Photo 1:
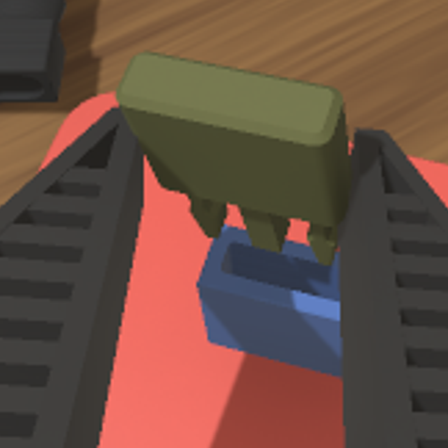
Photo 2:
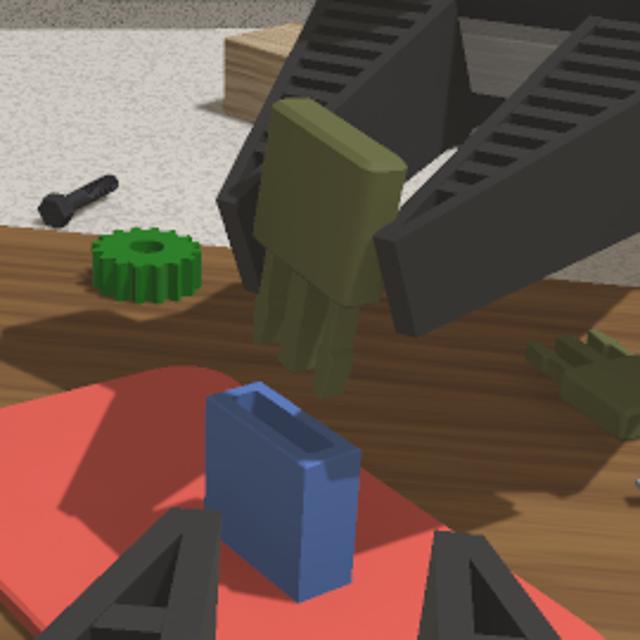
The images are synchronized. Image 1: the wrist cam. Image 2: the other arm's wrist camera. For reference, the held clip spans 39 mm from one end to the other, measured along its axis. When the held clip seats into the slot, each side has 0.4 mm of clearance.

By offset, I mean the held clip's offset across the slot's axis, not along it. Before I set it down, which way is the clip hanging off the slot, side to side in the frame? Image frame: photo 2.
Right
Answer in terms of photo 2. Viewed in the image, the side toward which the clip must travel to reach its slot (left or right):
Left
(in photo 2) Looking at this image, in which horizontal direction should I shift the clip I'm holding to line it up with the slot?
To the left.
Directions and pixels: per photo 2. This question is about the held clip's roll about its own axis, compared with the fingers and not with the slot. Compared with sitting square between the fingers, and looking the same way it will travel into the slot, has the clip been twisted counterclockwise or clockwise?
clockwise
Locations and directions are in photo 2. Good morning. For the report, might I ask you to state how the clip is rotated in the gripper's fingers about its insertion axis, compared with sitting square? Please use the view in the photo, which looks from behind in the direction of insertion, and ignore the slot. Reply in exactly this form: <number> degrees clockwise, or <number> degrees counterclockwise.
14 degrees clockwise
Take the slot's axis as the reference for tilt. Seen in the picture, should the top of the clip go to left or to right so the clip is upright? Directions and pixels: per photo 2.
left
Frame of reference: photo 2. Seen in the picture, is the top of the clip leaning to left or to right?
right
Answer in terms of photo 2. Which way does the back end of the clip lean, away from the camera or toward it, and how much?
Toward the camera, 2 degrees.
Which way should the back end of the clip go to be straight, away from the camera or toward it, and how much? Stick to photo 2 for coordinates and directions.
Away from the camera, 2 degrees.
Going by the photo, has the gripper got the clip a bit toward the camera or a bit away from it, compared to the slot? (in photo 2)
A bit toward the camera, 2.5 mm.
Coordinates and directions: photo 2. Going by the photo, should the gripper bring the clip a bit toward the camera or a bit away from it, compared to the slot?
A bit away from the camera, 2.5 mm.
